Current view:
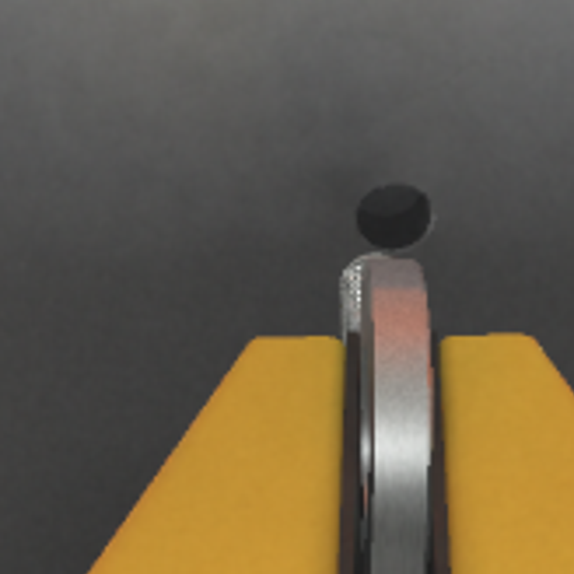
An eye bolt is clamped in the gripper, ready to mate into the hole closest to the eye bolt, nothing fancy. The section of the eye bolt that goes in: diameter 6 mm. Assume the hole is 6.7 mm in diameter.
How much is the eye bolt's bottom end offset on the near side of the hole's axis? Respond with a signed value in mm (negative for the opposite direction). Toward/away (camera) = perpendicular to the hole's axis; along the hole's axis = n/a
0.9
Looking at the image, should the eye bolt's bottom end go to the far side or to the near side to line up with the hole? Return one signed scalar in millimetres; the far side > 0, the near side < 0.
0.9
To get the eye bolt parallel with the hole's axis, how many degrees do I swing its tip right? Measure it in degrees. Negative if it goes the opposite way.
-3
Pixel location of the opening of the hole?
(394, 219)
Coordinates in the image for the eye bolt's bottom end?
(375, 281)
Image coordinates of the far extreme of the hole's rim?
(400, 250)
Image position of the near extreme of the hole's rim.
(388, 187)
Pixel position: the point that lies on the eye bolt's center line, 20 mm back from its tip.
(386, 430)
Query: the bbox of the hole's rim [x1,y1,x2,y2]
[357, 186, 431, 251]
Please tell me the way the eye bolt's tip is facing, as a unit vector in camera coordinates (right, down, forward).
[-0.05, -0.53, 0.85]
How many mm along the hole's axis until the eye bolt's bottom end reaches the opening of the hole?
11.0 mm
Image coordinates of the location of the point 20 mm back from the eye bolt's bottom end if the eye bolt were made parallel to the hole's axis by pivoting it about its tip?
(403, 429)
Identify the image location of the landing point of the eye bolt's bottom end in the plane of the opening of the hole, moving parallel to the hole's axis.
(363, 216)
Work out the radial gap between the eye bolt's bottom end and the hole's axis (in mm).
2.8
